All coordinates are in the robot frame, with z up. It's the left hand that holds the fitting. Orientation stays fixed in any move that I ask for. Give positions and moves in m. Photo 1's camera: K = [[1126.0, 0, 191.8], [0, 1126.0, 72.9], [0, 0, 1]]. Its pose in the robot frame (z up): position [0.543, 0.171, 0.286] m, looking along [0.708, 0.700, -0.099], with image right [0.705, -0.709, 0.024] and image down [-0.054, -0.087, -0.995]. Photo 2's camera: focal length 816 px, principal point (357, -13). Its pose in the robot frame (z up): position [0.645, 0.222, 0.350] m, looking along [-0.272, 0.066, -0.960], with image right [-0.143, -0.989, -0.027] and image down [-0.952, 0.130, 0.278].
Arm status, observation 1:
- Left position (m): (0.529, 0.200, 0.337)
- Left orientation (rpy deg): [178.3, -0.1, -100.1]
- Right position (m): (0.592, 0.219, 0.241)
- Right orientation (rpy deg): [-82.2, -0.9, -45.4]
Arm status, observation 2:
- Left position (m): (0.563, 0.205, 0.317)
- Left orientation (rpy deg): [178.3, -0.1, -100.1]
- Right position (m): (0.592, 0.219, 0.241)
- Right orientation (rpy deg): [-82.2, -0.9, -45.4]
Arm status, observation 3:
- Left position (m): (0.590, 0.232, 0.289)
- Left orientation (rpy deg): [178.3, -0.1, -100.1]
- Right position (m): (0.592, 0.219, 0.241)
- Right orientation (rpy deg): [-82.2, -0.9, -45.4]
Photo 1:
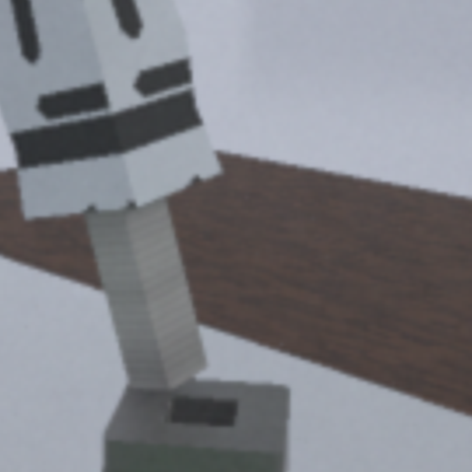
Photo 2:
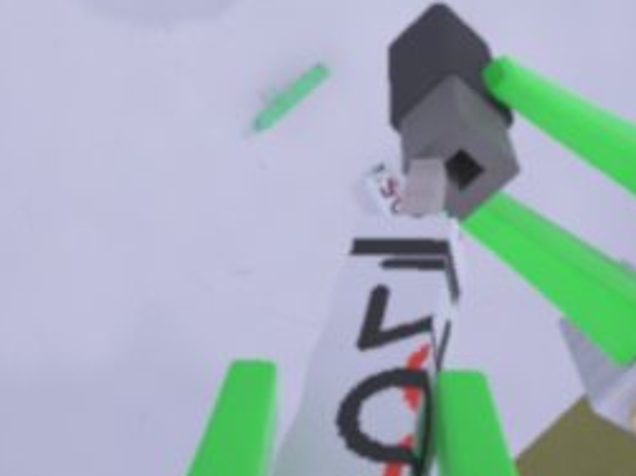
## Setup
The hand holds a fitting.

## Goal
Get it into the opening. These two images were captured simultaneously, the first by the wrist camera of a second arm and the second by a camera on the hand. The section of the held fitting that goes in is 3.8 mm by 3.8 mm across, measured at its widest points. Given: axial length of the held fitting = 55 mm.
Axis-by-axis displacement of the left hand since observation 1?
(0.061, 0.032, -0.048)

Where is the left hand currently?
(0.590, 0.232, 0.289)

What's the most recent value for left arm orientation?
[178.3, -0.1, -100.1]

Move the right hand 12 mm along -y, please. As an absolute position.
(0.592, 0.207, 0.241)
